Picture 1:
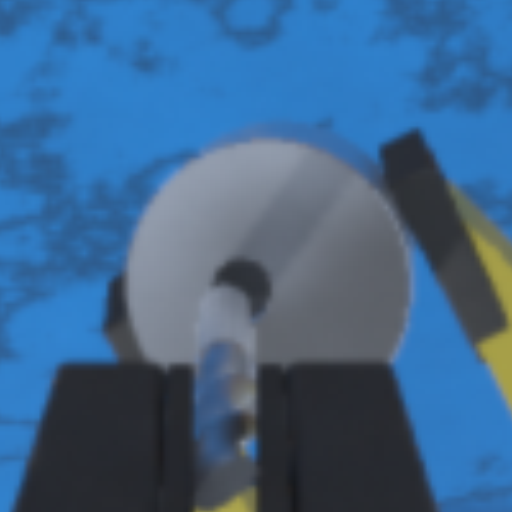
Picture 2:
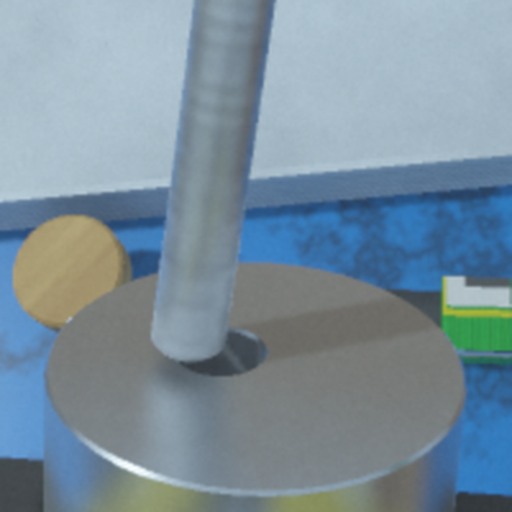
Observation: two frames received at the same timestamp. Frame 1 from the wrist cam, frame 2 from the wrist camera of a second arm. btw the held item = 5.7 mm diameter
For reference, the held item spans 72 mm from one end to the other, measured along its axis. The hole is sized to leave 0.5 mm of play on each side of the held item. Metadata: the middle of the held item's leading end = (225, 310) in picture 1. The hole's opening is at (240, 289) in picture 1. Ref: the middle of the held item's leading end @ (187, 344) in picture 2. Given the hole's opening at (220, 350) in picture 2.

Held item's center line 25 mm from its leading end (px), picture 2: (229, 40)
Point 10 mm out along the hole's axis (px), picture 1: (232, 305)
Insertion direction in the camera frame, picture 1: [0.10, 0.09, 0.99]
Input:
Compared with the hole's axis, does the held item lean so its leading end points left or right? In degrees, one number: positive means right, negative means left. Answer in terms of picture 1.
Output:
-5.8
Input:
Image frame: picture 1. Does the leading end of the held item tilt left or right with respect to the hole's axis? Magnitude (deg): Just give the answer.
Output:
Left, 5.8 deg
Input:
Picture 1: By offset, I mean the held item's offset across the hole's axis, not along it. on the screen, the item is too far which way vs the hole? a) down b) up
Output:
a
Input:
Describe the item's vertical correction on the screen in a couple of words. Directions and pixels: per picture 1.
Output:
Move it up
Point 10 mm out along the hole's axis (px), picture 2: (225, 232)
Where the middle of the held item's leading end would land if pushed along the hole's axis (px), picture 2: (187, 355)
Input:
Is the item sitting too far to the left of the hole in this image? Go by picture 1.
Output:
Yes
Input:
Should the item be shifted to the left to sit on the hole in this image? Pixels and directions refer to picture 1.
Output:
No
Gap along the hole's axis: 1 mm
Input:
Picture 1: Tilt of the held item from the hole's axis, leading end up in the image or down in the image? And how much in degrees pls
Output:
Down, 0.2 deg
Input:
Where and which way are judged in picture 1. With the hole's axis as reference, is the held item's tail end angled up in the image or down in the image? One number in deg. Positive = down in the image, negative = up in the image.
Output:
-0.2
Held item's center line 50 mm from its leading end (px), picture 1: (225, 414)
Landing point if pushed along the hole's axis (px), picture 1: (226, 308)
